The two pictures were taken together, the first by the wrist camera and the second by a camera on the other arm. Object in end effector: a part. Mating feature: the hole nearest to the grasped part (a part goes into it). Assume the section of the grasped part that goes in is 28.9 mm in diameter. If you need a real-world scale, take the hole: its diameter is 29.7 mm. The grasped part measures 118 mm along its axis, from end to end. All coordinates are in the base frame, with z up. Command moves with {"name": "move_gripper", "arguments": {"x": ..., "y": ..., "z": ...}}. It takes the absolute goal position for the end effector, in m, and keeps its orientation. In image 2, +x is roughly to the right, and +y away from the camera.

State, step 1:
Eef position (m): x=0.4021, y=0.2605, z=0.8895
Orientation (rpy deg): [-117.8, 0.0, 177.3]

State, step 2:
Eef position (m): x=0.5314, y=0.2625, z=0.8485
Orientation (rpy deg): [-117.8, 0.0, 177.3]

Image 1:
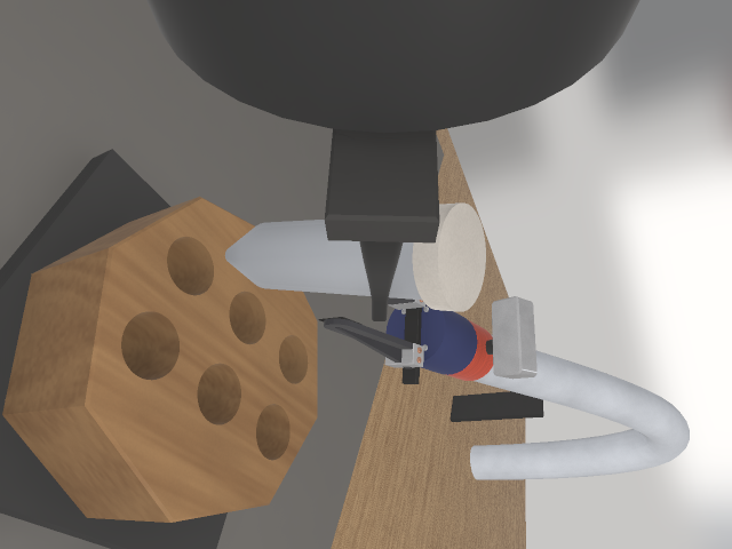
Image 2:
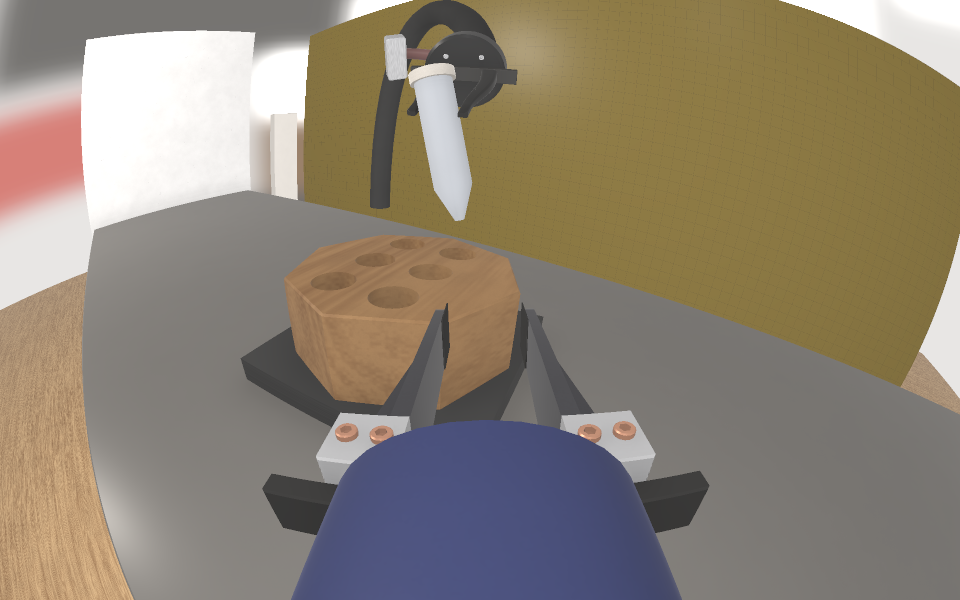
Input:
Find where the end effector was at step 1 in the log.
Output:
x=0.4021, y=0.2605, z=0.8895

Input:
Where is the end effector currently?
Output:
x=0.5314, y=0.2625, z=0.8485

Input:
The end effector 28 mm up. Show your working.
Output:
Now at x=0.5314, y=0.2625, z=0.8485
Move by x=0.0000, y=0.0000, z=0.0280
x: 0.5314 + 0.0000 = 0.5314
y: 0.2625 + 0.0000 = 0.2625
z: 0.8485 + 0.0280 = 0.8765
Answer: {"name": "move_gripper", "arguments": {"x": 0.5314, "y": 0.2625, "z": 0.8765}}

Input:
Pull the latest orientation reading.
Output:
[-117.8, 0.0, 177.3]
